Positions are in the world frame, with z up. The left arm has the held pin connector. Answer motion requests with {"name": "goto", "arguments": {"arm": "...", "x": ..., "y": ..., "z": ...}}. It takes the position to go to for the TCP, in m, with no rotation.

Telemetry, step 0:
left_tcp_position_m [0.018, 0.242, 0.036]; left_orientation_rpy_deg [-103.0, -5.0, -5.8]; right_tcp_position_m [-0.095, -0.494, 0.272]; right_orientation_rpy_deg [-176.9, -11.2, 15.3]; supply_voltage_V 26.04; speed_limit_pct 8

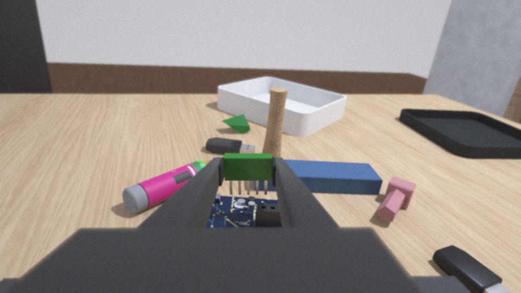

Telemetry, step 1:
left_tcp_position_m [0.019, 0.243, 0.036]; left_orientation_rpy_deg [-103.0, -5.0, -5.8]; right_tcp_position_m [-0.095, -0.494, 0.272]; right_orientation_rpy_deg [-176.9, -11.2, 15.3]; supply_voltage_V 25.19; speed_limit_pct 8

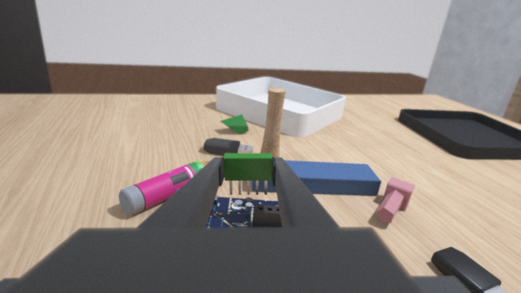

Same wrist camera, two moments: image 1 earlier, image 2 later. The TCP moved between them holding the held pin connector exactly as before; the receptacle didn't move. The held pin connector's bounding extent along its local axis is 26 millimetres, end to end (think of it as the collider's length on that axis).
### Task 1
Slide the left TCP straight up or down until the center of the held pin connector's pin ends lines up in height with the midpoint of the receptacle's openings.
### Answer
{"name": "goto", "arguments": {"arm": "left", "x": 0.019, "y": 0.243, "z": 0.034}}

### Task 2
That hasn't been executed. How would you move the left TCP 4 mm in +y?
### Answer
{"name": "goto", "arguments": {"arm": "left", "x": 0.019, "y": 0.247, "z": 0.036}}
